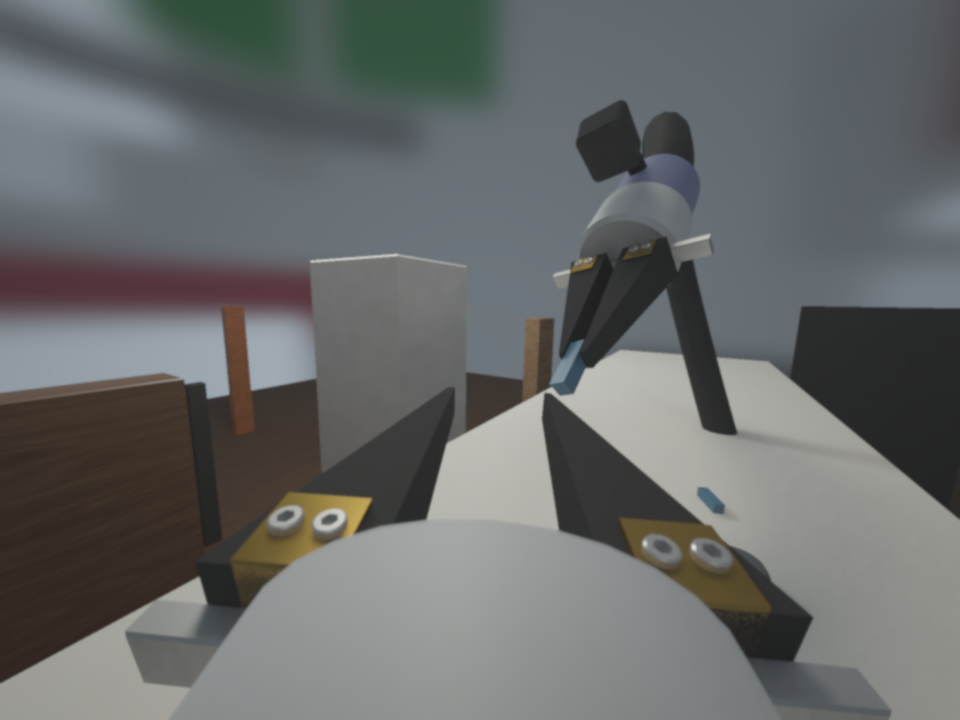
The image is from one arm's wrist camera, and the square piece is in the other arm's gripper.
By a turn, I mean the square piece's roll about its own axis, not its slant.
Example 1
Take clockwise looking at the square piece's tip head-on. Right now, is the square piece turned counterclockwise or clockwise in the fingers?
counterclockwise
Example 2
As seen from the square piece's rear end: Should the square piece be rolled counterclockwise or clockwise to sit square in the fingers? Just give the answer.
counterclockwise
